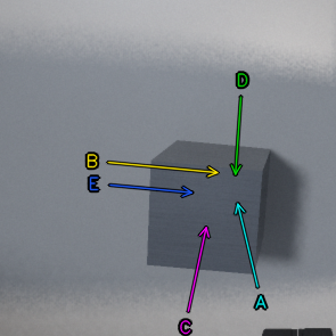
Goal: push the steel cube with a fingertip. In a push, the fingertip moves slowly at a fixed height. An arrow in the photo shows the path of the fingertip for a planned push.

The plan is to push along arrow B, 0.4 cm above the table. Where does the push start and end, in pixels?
From (108, 162) to (217, 172)

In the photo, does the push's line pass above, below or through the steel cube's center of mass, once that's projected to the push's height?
Above it

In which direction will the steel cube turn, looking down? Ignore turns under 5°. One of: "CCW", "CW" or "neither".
CW
